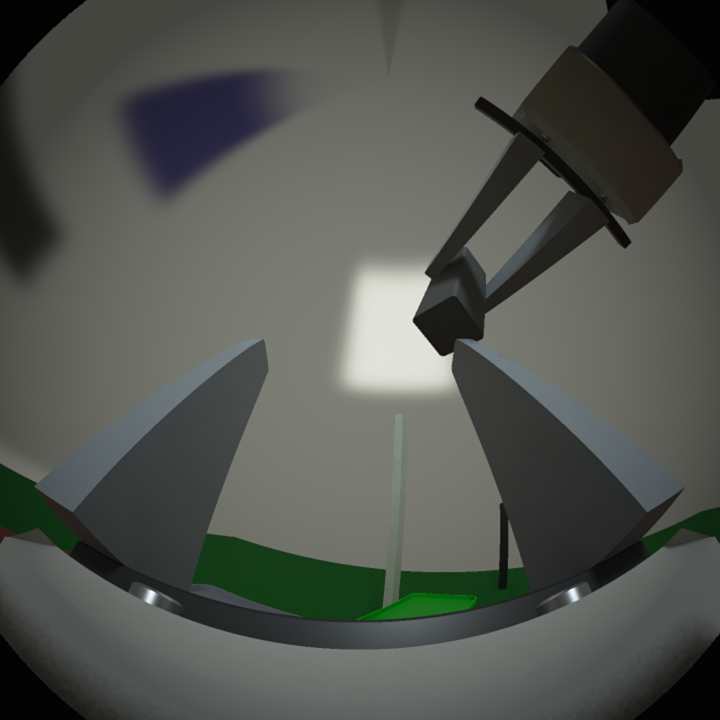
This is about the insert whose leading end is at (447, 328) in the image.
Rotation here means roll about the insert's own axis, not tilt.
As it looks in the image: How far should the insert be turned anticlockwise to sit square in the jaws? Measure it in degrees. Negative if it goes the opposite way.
16

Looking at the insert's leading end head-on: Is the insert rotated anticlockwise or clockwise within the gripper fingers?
Clockwise

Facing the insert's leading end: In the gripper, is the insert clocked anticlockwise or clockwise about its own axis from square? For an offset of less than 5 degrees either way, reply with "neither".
Clockwise
